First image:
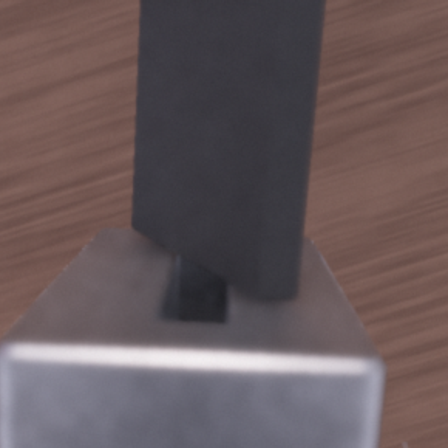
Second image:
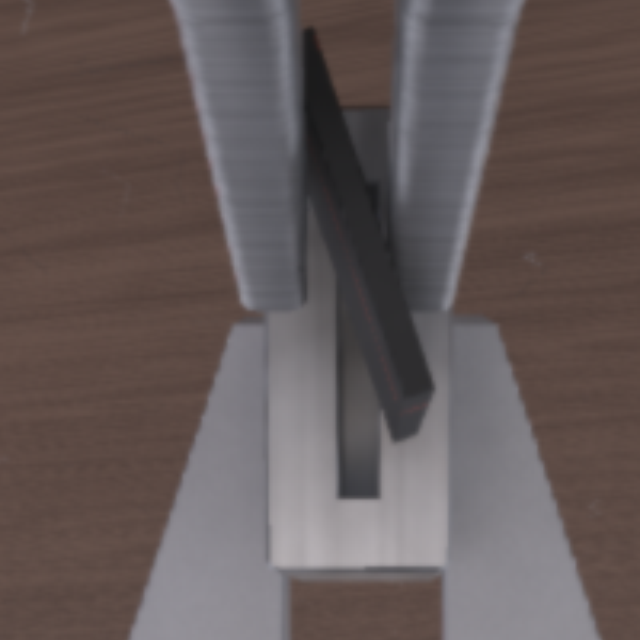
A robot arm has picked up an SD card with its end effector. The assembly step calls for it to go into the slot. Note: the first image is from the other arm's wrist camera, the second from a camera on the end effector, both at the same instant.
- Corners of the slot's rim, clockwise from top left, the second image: [338, 183], [378, 183], [377, 496], [338, 496]
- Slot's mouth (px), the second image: [358, 341]
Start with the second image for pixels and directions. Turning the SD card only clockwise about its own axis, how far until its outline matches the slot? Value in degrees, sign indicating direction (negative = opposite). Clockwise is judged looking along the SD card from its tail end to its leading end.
+19
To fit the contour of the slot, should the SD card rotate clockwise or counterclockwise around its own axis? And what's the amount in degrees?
19 degrees clockwise
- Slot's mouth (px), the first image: [200, 274]
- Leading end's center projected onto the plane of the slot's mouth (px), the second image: [357, 299]
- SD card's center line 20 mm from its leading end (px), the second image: [358, 250]
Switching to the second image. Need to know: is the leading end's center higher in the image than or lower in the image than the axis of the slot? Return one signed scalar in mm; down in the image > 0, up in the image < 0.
-3.4
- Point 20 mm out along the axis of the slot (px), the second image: [352, 300]
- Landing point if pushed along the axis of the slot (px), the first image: [199, 264]
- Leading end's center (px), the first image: [200, 259]
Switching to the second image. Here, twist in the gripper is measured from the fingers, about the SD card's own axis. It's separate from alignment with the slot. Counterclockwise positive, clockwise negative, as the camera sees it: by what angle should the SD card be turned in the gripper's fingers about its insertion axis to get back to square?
-19°
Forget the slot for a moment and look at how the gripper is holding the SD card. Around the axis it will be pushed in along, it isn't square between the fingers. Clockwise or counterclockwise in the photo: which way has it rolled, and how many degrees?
counterclockwise, 19 degrees
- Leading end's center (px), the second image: [357, 298]
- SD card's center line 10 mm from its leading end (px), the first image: [211, 75]
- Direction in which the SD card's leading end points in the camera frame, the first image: [-0.07, 0.94, 0.34]
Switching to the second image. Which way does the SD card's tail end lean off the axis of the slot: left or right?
Right
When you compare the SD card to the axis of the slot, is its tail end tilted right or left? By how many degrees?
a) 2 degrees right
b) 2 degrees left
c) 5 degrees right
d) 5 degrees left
a
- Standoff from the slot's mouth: 0.3 mm
